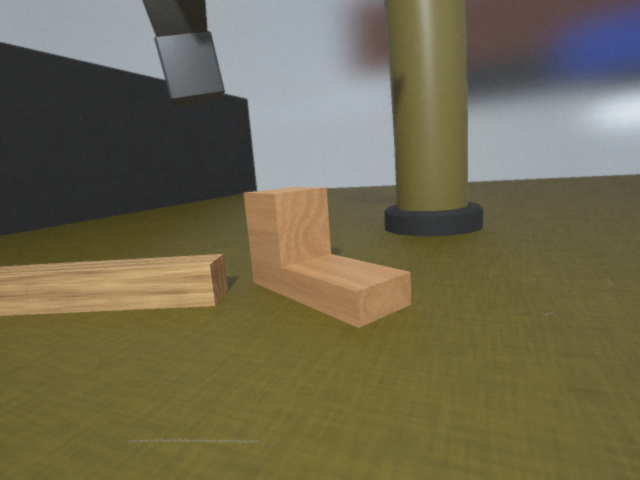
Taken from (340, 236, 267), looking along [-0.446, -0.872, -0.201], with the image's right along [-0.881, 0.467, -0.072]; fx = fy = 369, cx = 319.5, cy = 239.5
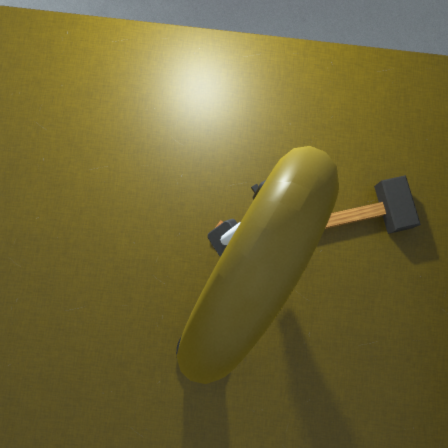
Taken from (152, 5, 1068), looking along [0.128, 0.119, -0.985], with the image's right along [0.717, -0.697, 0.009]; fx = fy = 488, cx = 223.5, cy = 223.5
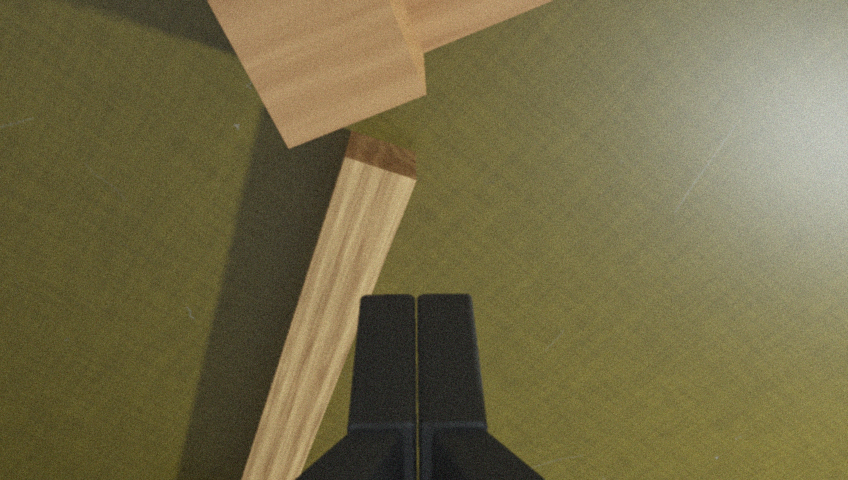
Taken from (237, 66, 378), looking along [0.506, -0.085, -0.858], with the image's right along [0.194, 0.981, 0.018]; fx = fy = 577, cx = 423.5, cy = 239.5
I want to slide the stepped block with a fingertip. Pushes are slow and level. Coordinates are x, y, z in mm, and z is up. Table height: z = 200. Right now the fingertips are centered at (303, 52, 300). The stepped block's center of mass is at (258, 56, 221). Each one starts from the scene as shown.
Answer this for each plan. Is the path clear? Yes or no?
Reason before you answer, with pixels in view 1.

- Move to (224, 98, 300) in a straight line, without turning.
Path of the gripper's tip: (198, 99) to (397, 83)
Height above the table: 100 mm to 100 mm
Nothing is in the way.
Answer: Yes

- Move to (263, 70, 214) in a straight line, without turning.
Path of the gripper's tip: (198, 99) to (308, 269)
Height above the table: 100 mm to 14 mm
After 53 mm, a finger hits the stepped block at (267, 194).
Answer: No

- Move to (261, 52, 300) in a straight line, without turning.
Path of the gripper's tip: (198, 99) to (282, 100)
Height above the table: 100 mm to 100 mm
Nothing is in the way.
Answer: Yes
